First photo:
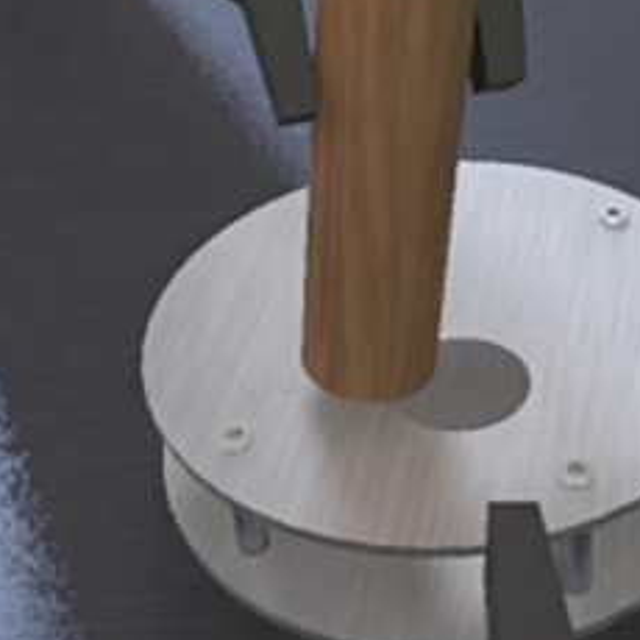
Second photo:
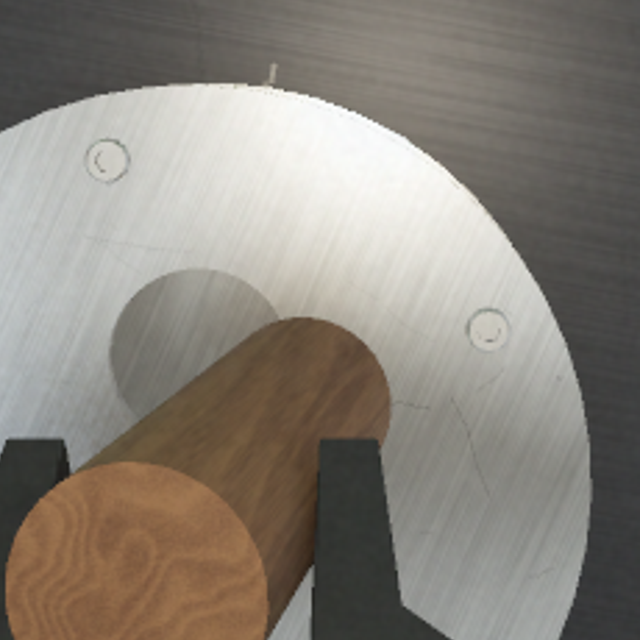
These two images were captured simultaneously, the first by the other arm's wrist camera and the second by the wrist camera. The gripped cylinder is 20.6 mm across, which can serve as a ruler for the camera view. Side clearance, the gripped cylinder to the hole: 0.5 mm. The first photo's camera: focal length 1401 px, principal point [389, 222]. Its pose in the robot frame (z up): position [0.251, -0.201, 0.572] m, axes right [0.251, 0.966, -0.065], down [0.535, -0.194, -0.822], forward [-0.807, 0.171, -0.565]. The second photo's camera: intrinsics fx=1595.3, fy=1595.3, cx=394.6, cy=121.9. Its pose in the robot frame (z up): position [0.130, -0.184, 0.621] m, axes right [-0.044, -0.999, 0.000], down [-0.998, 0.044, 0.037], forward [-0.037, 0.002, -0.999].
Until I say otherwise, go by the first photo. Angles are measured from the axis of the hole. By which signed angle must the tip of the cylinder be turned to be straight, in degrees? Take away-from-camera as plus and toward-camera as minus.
+2°

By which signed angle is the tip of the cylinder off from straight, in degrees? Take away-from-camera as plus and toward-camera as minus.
-2°

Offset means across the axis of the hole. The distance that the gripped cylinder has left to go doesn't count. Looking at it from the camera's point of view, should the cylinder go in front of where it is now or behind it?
front

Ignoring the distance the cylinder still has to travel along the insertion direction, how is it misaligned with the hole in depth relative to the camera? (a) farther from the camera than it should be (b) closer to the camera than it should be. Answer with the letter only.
a

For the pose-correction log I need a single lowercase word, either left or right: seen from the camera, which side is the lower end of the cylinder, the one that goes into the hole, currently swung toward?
left

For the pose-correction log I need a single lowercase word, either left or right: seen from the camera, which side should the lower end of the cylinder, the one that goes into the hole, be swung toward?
right
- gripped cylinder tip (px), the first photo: [368, 358]
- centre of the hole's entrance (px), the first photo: [459, 382]
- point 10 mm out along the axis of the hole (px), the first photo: [457, 331]
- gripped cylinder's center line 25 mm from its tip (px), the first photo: [379, 219]
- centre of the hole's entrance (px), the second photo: [198, 358]
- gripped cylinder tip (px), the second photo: [304, 404]
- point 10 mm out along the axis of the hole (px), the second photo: [187, 374]
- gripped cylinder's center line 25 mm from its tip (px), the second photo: [256, 458]
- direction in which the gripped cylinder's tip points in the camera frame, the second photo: [0.14, -0.04, 0.99]
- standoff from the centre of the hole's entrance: 4.0 mm
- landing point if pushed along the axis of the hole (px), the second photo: [306, 397]
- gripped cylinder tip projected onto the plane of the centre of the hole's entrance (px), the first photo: [370, 378]
